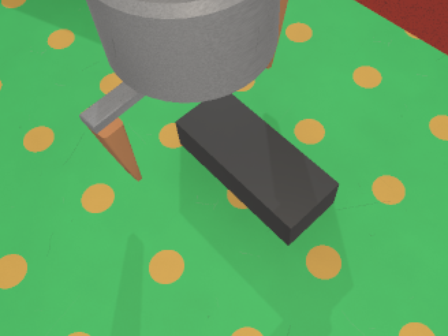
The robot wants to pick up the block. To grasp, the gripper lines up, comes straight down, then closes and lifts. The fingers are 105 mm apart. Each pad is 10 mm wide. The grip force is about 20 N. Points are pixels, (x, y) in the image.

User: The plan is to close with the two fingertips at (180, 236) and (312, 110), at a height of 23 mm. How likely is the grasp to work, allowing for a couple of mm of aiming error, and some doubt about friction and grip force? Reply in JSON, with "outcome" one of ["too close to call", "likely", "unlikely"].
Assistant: {"outcome": "too close to call"}
